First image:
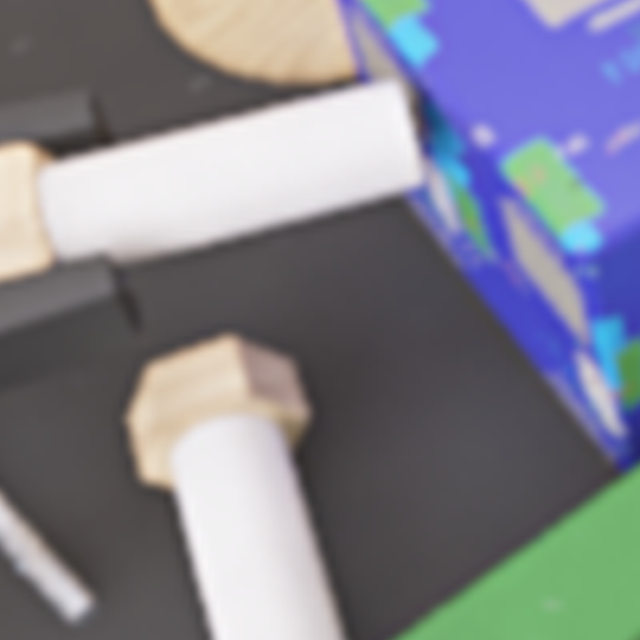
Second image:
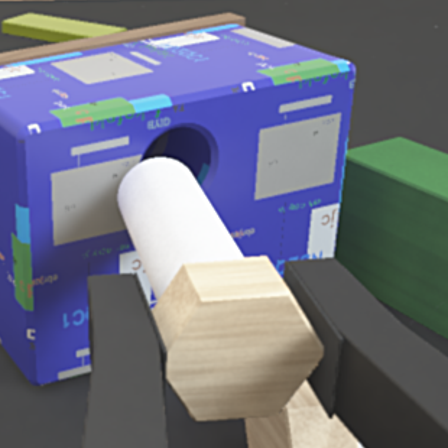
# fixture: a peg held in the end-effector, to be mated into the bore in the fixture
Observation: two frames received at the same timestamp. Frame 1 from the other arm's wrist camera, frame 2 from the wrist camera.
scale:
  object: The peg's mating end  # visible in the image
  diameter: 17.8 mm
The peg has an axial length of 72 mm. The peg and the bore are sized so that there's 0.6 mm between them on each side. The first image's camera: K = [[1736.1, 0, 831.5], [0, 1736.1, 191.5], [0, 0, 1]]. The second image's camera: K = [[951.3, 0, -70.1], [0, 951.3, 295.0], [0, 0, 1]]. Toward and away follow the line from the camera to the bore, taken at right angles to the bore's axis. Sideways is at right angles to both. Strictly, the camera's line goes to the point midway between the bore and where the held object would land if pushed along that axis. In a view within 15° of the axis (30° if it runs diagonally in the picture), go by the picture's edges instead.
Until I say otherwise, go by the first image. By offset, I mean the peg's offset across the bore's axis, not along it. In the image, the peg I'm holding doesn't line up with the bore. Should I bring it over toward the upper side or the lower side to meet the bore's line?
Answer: lower
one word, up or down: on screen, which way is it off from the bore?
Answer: up
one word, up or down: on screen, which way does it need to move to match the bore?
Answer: down
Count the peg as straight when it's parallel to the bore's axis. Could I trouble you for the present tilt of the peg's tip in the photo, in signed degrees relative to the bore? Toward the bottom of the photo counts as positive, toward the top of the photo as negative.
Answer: +14°
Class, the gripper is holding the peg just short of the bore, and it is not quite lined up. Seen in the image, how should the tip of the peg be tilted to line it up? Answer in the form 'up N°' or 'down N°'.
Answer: up 14°
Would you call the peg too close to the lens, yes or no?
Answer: No
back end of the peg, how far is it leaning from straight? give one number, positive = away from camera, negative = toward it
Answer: +12°
